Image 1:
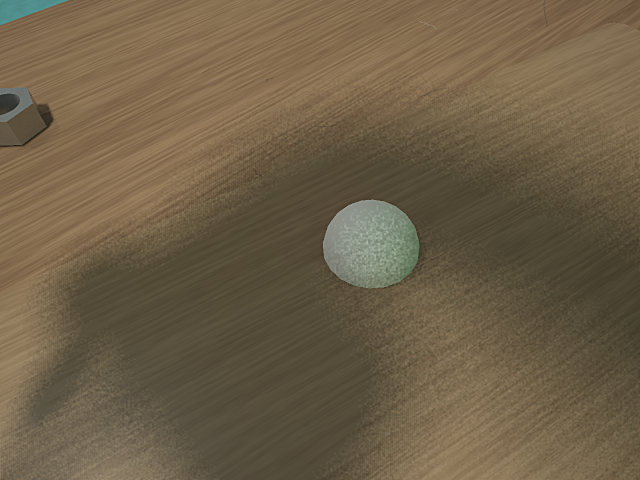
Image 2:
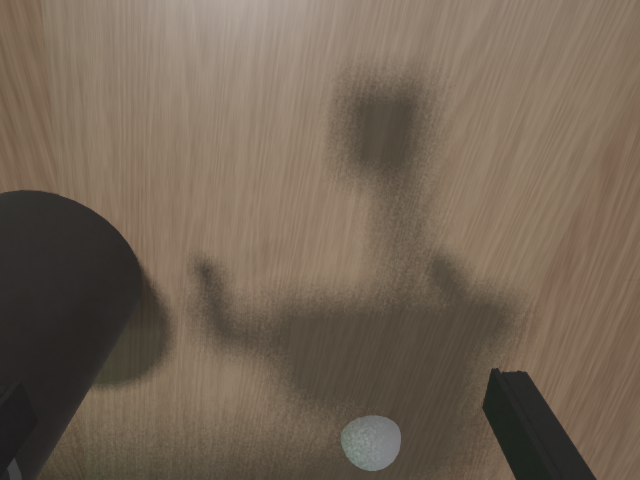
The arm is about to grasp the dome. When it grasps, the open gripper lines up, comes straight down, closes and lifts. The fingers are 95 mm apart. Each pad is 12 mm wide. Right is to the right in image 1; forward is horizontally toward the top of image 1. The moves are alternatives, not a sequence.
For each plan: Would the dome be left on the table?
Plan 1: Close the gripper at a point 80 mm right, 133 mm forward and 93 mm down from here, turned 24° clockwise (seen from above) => Yes
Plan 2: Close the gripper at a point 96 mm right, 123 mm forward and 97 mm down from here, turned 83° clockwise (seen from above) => Yes
